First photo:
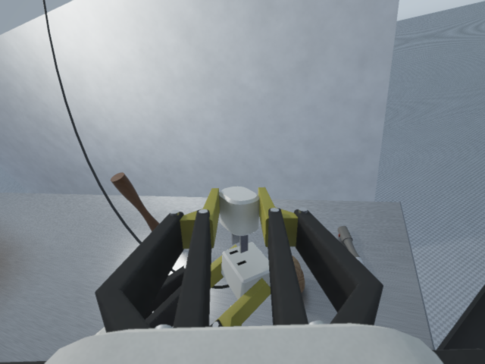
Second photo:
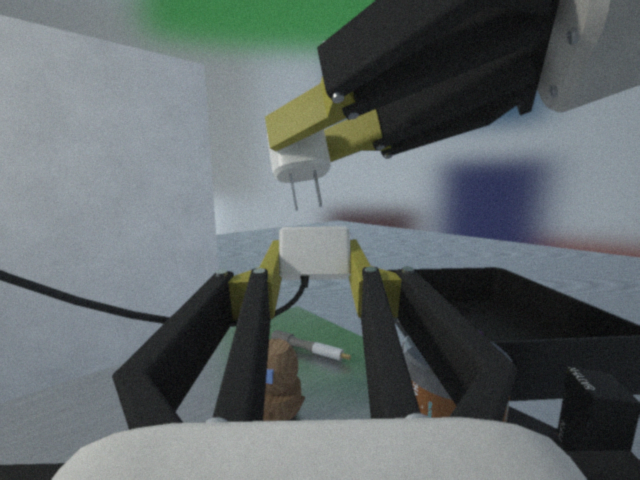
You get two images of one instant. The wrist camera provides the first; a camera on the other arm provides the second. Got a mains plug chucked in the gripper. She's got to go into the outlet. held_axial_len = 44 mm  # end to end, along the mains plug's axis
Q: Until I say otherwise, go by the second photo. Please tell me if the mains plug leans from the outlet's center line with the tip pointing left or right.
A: right
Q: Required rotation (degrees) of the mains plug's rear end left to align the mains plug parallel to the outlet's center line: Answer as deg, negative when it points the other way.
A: -9
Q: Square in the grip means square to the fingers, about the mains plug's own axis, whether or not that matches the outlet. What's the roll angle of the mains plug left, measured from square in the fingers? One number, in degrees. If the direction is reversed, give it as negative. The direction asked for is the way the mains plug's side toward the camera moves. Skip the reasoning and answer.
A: -30
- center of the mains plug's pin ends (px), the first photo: (239, 247)
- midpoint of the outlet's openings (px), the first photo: (237, 257)
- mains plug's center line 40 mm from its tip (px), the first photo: (238, 198)
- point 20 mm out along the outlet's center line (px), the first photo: (239, 237)
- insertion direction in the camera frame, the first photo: [-0.08, 0.88, 0.47]
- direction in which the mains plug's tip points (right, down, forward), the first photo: [0.01, 0.94, 0.34]
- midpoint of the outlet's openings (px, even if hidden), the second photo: (304, 230)
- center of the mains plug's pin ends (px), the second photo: (308, 207)
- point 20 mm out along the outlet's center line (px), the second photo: (304, 193)
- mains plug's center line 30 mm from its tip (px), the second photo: (299, 154)
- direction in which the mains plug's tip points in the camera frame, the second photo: [0.17, 0.97, -0.18]
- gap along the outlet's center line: 12.2 mm
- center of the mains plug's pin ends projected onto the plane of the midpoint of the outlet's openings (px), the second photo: (308, 229)
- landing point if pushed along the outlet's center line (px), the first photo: (238, 259)
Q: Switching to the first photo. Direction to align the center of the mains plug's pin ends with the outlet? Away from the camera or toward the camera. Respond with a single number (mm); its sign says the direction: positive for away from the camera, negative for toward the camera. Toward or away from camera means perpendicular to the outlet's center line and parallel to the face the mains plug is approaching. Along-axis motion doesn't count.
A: +2.1
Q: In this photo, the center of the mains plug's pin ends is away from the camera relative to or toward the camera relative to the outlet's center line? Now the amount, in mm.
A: toward, 2.1 mm
